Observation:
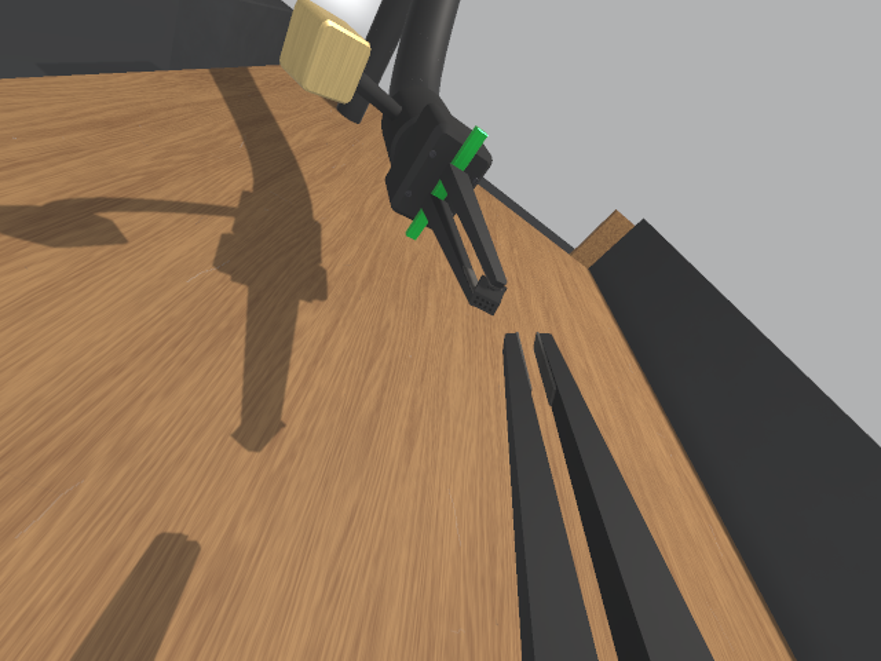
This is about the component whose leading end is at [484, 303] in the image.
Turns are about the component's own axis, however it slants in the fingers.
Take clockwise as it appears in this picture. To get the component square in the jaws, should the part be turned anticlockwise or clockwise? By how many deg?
13° clockwise
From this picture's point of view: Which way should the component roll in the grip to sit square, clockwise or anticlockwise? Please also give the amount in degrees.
13° clockwise
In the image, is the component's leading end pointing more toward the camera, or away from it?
Toward
